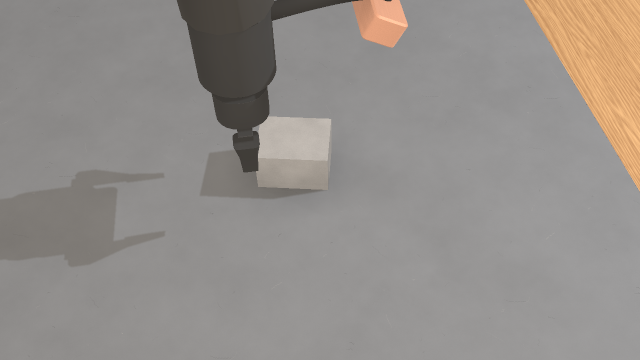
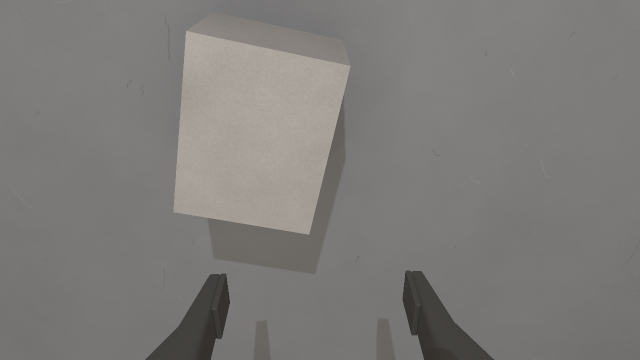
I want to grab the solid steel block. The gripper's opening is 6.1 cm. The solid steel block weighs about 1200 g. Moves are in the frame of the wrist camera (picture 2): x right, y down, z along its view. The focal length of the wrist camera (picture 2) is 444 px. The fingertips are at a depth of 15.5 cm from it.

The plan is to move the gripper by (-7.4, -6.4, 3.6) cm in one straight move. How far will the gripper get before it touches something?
About 4.4 cm

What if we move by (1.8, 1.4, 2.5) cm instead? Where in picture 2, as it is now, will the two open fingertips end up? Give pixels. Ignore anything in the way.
(285, 307) and (436, 304)

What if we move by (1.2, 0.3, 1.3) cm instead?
(266, 288) and (427, 285)

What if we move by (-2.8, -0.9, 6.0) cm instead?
(195, 238) and (321, 236)
